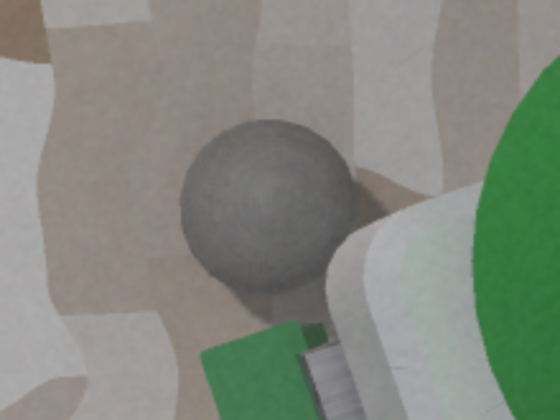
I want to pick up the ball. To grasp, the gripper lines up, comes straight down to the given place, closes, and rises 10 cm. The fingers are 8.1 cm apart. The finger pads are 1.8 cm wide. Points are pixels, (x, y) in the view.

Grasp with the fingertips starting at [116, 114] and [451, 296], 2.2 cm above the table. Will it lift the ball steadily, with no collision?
Yes.
